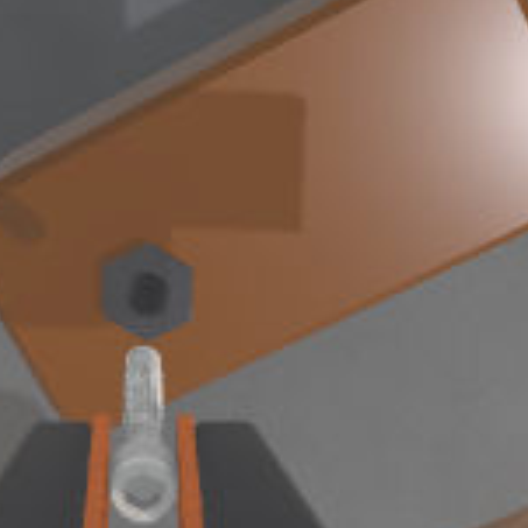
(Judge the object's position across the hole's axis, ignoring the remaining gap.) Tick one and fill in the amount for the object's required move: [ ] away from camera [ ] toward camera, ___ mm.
Toward camera, 2.8 mm
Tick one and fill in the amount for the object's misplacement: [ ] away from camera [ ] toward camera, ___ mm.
Away from camera, 2.8 mm
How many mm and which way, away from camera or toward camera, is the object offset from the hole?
2.8 mm away from the camera.
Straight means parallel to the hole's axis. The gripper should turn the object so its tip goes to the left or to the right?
So the tip goes to the right.
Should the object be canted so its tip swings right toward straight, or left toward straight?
Right
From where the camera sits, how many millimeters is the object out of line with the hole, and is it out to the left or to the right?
1.5 mm, to the right
